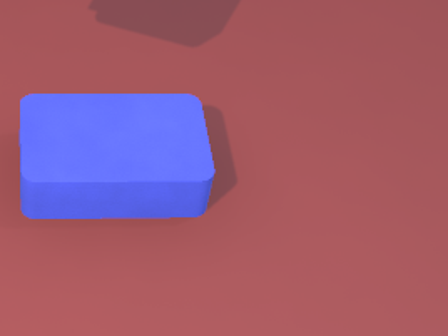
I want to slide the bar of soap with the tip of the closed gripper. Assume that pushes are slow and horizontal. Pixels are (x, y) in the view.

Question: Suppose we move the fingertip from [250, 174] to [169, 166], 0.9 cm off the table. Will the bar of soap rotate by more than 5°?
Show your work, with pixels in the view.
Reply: In the view, it goes mostly left.
The center of mass is at [112, 154]. Projected to the push's height, it's at [112, 159].
The push's line passes through the center of mass.
Pushing left, through the center of mass, slides it with almost no turn.
Answer: No
